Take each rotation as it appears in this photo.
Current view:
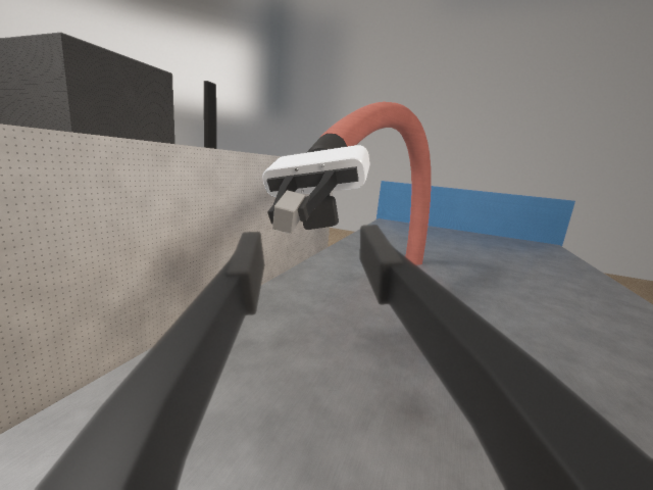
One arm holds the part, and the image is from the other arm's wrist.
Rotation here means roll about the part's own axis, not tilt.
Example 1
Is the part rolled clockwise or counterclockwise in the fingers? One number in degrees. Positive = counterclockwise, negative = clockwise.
-22
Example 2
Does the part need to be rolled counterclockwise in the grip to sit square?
Yes
